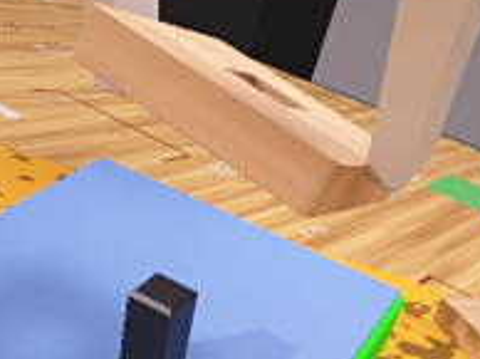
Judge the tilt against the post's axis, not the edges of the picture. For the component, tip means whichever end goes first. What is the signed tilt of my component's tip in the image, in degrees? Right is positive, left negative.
-18°
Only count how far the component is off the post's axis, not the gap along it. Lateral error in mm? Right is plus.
8 mm
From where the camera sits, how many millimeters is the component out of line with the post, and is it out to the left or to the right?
8 mm, to the right
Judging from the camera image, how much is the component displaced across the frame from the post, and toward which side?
8 mm toward the right
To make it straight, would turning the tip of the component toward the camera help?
No
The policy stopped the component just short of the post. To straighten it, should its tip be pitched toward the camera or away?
Its tip should be pitched away from the camera.
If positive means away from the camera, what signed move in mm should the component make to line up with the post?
-2 mm
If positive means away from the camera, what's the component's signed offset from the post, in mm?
+2 mm
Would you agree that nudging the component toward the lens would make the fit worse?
No
